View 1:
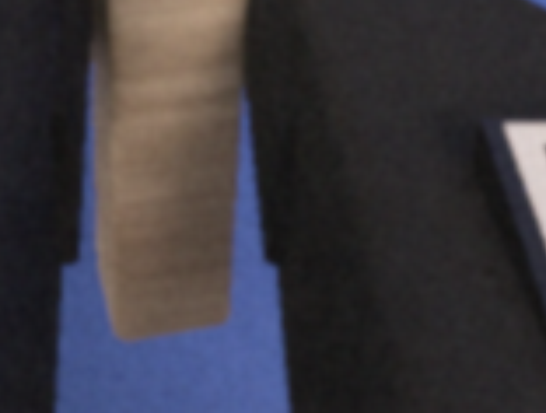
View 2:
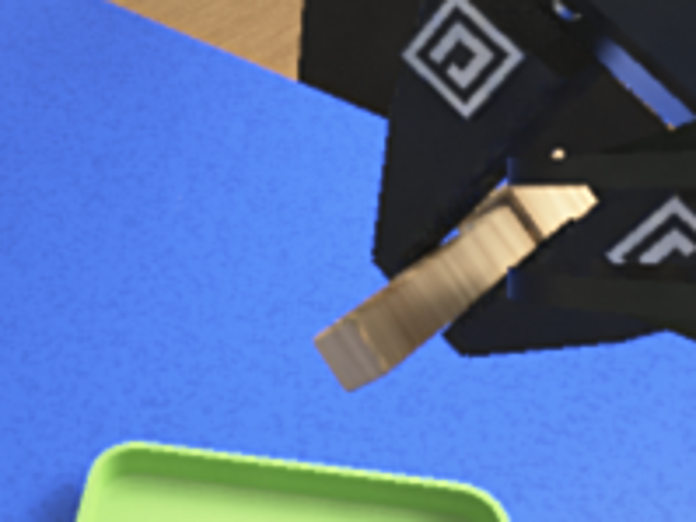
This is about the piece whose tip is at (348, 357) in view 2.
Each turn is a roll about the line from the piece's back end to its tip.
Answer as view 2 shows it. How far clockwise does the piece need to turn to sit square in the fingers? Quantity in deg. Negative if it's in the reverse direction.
-12
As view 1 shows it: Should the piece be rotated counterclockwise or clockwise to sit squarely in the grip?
Clockwise
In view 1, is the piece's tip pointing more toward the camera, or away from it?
Away
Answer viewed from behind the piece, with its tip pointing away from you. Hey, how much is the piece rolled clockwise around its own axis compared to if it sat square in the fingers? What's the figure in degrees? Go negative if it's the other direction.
-12
